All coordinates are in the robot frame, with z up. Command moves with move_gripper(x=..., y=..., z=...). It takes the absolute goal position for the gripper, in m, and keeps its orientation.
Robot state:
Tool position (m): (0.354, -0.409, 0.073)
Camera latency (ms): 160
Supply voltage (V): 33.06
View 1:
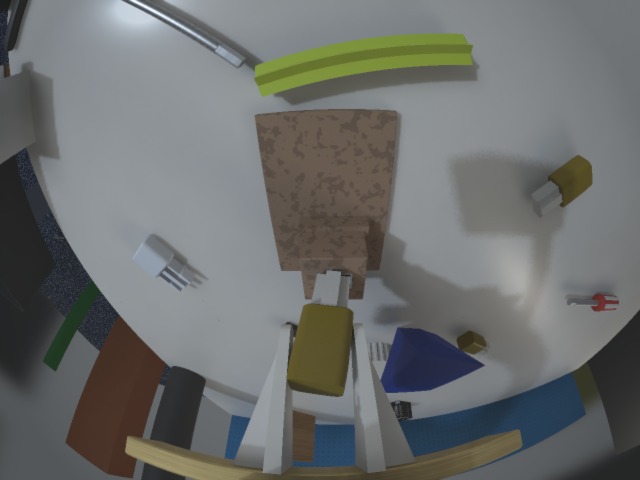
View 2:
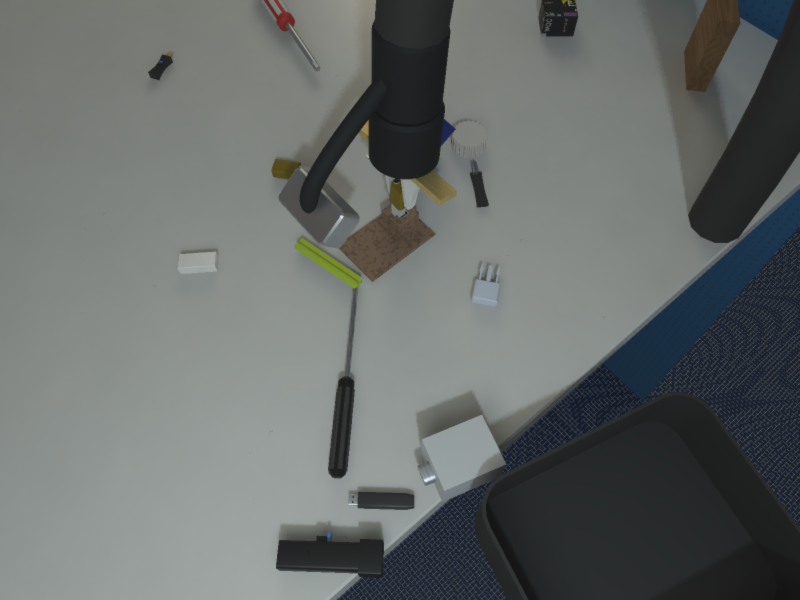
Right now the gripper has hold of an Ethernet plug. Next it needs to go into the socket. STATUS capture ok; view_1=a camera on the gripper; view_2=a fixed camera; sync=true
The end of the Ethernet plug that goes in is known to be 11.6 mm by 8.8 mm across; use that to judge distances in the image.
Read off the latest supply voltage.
33.06 V

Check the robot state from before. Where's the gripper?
(0.354, -0.409, 0.073)

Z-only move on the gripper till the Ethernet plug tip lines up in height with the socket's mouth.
move_gripper(x=0.354, y=-0.409, z=0.071)
